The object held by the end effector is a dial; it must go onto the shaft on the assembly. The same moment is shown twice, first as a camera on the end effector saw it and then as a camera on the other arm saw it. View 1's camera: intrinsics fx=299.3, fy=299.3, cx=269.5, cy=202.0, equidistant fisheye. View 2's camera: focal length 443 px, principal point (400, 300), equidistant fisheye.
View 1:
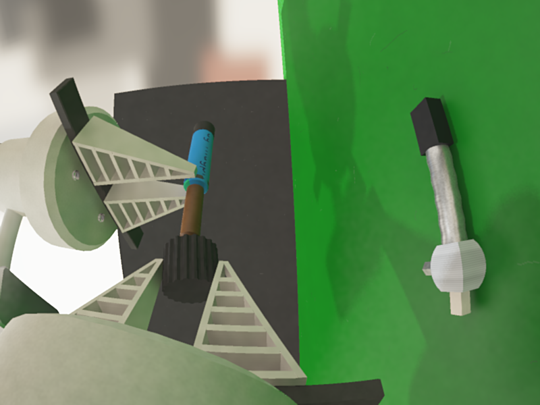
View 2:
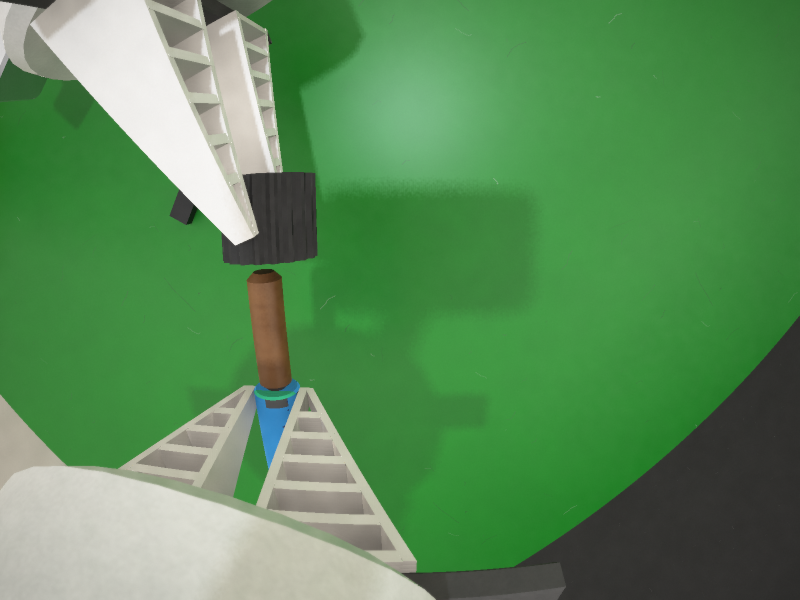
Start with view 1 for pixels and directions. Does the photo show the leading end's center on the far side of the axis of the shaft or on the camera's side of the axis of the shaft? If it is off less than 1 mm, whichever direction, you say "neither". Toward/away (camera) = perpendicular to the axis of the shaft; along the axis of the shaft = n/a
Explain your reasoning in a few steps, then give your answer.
View 1: leading end at (190, 250), shaft at (189, 240)
View 2: leading end at (270, 257), shaft at (263, 271)
Let g be the gap along the axis, d the offset away from view 1's camera, and s the offset to the right in view 1
s ≈ 0.8 mm
In view 1 it looks 3.8 mm out along the axis: 0.83 g + 0.56 d = 3.8
In view 2 it looks 1.9 mm across the axis (right is positive): 0.83 d + 0.56 s = 1.9
Solving: g = 3.4 mm, d = 1.7 mm
Answer: Far side

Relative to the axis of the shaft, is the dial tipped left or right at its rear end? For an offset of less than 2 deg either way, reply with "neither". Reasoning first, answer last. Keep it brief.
Leading end at (190, 250)
10 mm back along its center line: (190, 270)
If it were straight, that would be at (188, 270)
The difference has a component of 2.0 px right
At about 2.43 px/mm, that's 2.0 / 2.43 = 0.8 mm
Its rear end leans asin(0.8 / 10) = 5° that way, so its leading end points left
Answer: Right
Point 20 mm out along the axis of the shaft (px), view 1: (185, 282)
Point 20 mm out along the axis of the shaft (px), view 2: (257, 189)
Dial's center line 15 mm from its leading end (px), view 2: (267, 195)
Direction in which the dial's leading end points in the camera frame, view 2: [0.01, 0.97, 0.23]
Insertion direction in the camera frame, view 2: [0.00, 0.95, 0.32]
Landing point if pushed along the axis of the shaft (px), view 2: (271, 271)
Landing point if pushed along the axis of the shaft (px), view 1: (191, 243)
